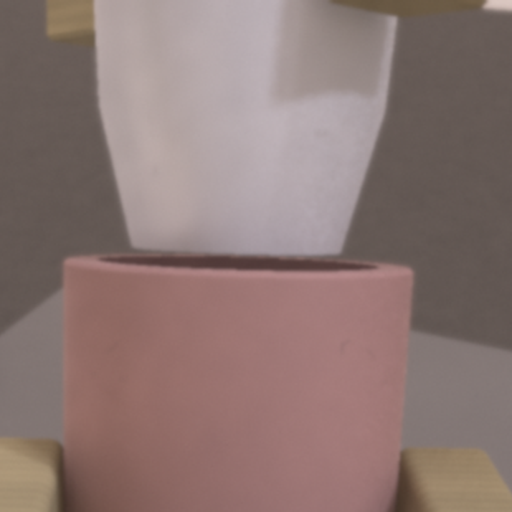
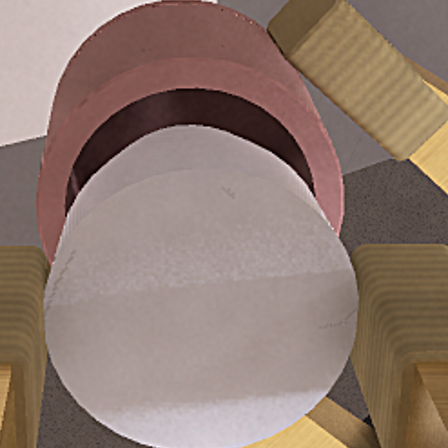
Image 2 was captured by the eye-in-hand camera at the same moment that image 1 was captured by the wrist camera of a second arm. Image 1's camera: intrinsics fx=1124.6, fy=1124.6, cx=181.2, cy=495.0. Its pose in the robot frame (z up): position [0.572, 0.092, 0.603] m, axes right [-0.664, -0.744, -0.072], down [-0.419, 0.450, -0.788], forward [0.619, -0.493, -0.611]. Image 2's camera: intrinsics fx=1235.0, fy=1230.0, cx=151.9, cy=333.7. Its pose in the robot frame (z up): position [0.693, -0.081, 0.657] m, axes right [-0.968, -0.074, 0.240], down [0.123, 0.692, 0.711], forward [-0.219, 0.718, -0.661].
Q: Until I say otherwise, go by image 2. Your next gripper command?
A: It's lined up and straight, so push it straight in.
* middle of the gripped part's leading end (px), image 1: (235, 249)
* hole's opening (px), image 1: (237, 262)
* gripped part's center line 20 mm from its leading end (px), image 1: (243, 52)
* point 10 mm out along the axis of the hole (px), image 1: (240, 166)
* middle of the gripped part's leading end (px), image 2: (188, 214)
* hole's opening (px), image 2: (190, 210)
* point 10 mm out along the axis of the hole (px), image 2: (194, 242)
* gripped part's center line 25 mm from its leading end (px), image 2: (199, 303)
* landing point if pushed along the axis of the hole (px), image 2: (187, 210)
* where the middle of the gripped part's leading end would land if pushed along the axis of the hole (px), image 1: (235, 262)
